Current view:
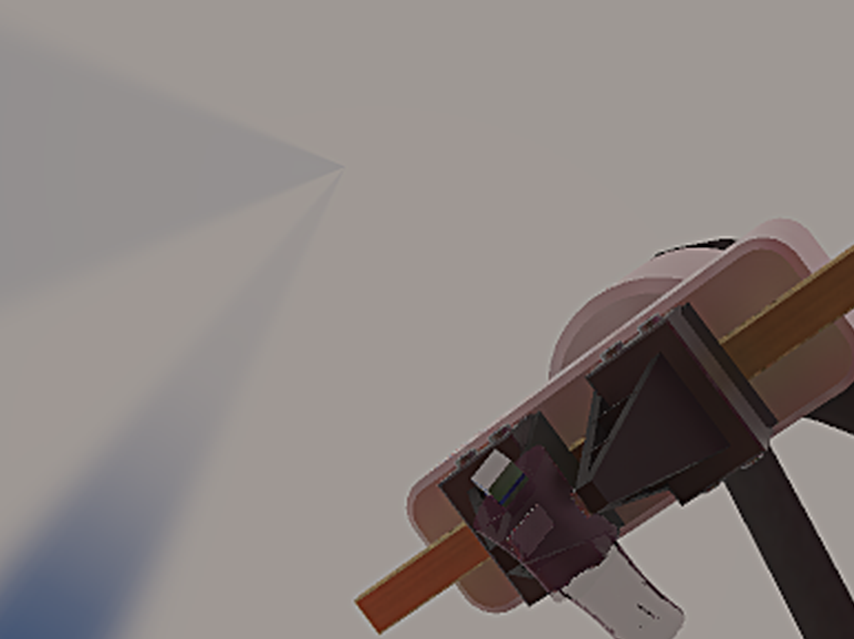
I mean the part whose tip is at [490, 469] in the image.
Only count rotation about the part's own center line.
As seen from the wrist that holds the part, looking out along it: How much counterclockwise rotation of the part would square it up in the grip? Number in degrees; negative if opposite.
27

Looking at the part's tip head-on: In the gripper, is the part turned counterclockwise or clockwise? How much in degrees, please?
27 degrees counterclockwise

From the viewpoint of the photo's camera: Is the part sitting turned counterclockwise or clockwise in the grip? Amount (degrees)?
27 degrees counterclockwise
